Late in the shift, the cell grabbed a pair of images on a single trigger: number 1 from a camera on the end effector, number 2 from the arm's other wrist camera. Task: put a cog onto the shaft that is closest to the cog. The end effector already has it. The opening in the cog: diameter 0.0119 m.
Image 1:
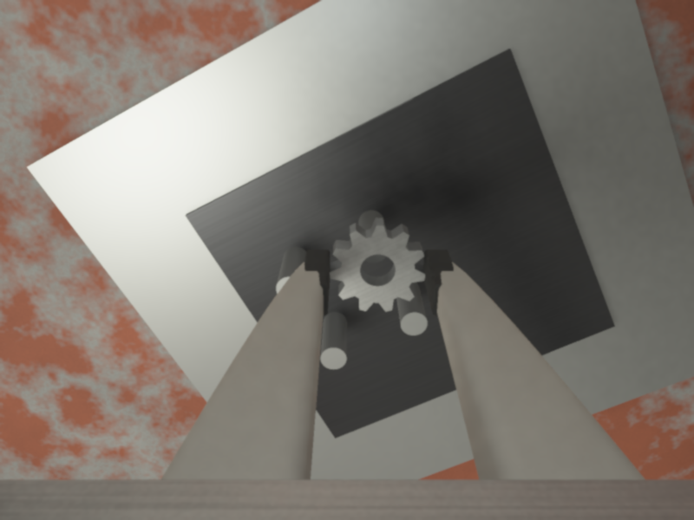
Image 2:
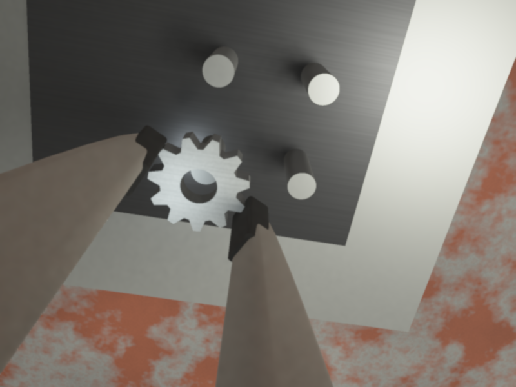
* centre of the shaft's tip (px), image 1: (373, 250)
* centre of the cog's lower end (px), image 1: (376, 261)
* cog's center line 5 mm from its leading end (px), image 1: (377, 267)
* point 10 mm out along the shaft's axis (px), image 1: (375, 262)
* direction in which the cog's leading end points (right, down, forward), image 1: [0.00, -0.42, 0.91]
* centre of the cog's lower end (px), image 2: (201, 178)
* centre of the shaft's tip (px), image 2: (205, 171)
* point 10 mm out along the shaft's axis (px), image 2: (202, 181)
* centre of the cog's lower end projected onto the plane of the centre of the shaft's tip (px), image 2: (204, 169)
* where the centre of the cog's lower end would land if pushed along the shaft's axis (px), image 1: (375, 251)
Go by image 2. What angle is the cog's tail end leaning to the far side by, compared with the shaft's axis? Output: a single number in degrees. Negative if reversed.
0
